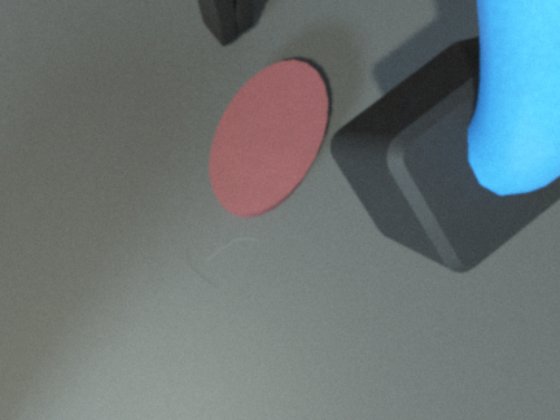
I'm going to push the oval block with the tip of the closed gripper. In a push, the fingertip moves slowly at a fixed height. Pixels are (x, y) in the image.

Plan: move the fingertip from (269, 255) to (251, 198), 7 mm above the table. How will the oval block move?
It slides, and turns clockwise by about 10° (seen from above).
